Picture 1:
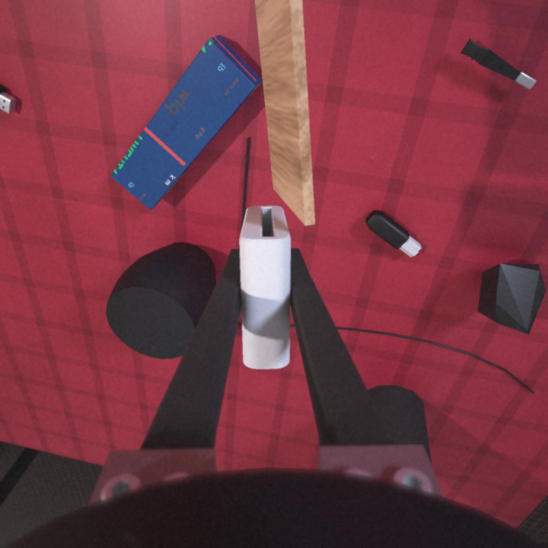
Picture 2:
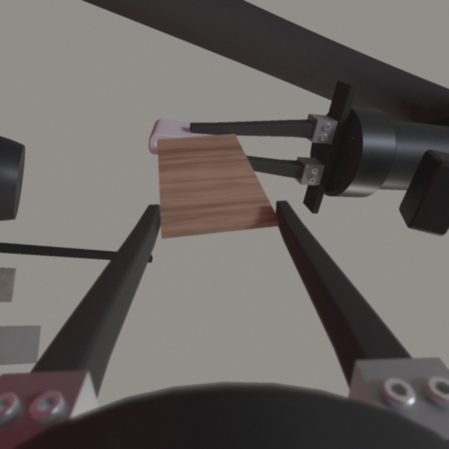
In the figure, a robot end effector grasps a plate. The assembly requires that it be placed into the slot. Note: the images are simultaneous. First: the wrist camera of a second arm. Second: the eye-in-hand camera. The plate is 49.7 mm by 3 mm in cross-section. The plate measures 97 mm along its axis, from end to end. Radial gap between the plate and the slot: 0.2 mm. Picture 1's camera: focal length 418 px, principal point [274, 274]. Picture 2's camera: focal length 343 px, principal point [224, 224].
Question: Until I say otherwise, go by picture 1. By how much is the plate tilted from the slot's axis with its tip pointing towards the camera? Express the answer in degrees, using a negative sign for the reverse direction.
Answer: -6
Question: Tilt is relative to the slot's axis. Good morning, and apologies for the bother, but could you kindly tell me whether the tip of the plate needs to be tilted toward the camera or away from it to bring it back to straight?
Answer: Toward
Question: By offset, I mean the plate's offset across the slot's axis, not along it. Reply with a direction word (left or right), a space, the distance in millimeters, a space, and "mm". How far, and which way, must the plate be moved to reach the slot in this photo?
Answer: left 8.1 mm
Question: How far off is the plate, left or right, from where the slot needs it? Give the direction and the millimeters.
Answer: 8.1 mm right
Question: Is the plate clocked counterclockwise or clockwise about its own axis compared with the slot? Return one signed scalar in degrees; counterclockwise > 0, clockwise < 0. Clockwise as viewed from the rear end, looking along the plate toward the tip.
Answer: 9
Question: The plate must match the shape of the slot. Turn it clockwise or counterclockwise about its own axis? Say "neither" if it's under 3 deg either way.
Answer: clockwise
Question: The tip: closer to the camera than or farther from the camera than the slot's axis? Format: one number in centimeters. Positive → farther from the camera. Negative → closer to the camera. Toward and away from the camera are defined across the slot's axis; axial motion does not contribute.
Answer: -0.03
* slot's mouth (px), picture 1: [267, 219]
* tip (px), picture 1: [290, 204]
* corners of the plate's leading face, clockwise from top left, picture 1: [273, 189], [280, 188], [315, 224], [305, 226]
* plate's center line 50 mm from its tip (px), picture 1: [277, 35]
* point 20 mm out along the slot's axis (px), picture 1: [266, 159]
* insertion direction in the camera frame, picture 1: [0.00, 0.95, 0.32]
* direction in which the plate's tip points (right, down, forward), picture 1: [0.10, 0.90, 0.42]
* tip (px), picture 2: [196, 138]
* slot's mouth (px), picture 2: [194, 148]
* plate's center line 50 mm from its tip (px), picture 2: [206, 175]
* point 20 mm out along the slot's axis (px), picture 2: [194, 158]
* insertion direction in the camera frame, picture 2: [-0.08, -0.50, 0.86]
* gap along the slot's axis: 0.52 cm
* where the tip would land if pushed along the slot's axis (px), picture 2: [196, 136]
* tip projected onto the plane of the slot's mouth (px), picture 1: [290, 219]
